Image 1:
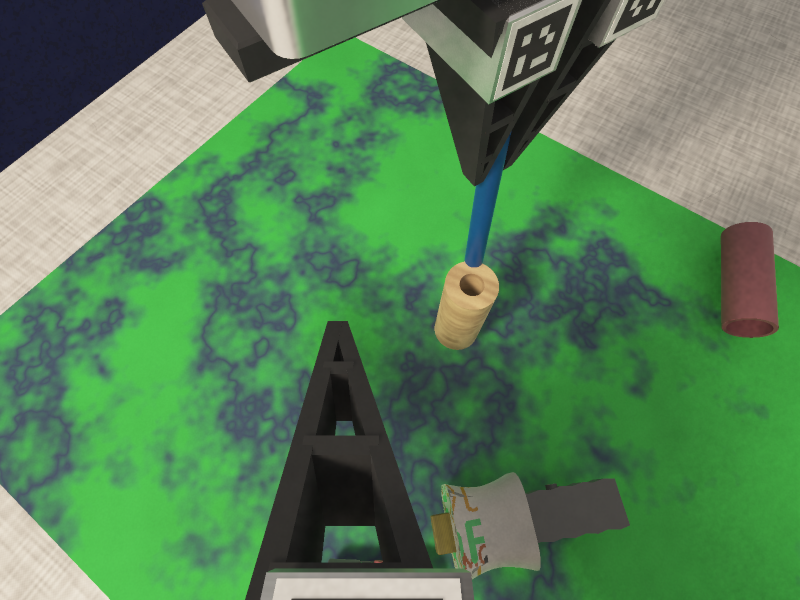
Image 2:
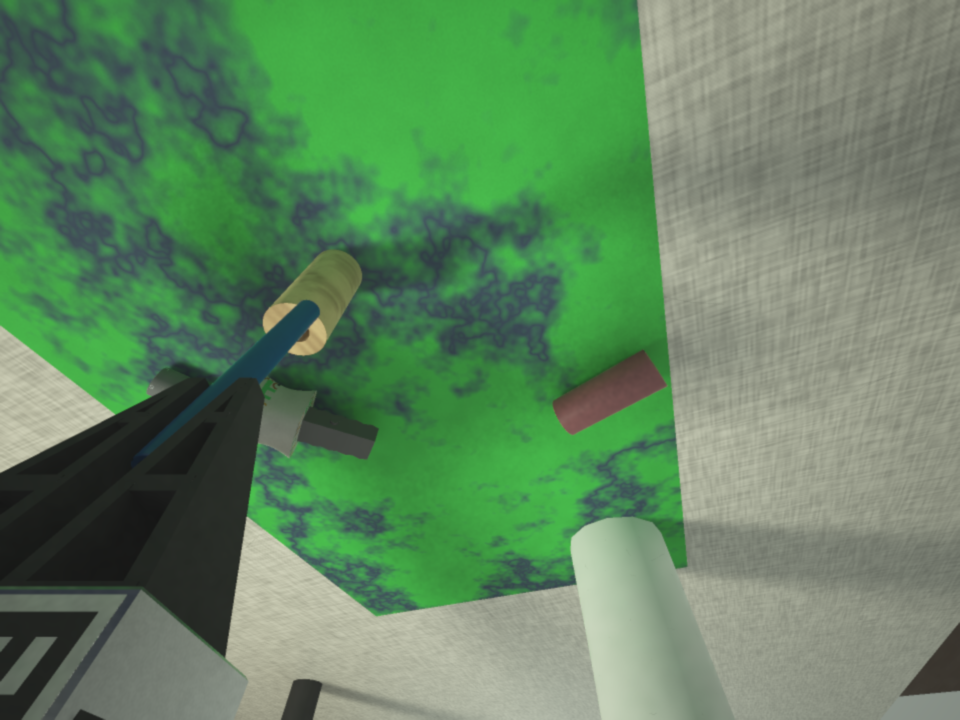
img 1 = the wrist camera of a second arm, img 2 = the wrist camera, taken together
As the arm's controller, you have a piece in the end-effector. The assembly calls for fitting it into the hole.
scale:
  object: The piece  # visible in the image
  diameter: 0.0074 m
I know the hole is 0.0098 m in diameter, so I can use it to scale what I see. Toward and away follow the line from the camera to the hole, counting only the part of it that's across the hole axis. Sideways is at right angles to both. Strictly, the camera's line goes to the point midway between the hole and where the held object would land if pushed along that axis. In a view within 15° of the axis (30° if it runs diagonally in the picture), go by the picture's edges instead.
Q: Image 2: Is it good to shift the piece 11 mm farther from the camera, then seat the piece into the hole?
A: No. Tilt the piece's back end 4° right and 5° farther from the camera, pivoting on its leading end. Then make that move, and slide it straight in.
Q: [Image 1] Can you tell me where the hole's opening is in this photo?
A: [472, 284]
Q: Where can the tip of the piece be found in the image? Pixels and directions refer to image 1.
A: [473, 259]
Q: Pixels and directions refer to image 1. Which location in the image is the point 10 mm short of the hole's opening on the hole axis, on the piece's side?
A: [476, 272]
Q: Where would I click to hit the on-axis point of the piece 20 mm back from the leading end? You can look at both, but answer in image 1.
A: [479, 228]
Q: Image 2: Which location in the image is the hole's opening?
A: [295, 330]
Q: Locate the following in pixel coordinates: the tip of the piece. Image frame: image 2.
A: [308, 310]
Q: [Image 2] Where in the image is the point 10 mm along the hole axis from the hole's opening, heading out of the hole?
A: [283, 346]
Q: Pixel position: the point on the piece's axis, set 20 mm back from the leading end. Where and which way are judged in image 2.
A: [282, 337]
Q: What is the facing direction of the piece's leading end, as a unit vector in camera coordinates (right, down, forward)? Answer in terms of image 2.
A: [-0.01, -0.50, 0.86]
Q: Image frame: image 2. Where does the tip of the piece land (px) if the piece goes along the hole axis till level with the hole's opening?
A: [309, 309]
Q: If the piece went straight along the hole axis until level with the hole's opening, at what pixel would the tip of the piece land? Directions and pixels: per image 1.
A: [473, 260]
